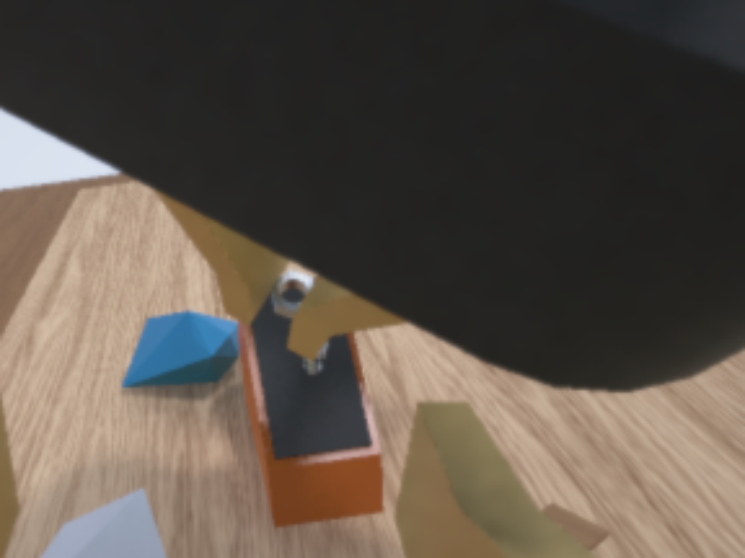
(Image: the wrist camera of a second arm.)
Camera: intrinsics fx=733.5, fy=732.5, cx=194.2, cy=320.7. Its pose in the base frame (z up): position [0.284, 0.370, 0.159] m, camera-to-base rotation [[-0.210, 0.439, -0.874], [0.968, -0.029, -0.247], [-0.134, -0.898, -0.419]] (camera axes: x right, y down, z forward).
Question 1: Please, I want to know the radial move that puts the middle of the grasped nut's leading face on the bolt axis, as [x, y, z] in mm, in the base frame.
[-4.0, 9.3, 1.3]

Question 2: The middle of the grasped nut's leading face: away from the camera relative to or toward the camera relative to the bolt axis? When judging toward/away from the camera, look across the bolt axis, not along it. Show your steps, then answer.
Leading end at (293, 299), bolt at (317, 344)
Gap along the axis ≈ 40.0 mm
Pushed straight on, it lands at (284, 355)
Its miss has a component of 17.4 px toward the camera
Scale that way ≈ 3.22 px/mm
Offset = 17.4 / 3.22 = 5.4 mm
=> Toward

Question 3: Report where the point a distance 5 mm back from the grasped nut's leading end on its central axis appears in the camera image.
(294, 291)

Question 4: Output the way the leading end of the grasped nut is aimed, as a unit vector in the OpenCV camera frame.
[0.08, 0.38, 0.92]
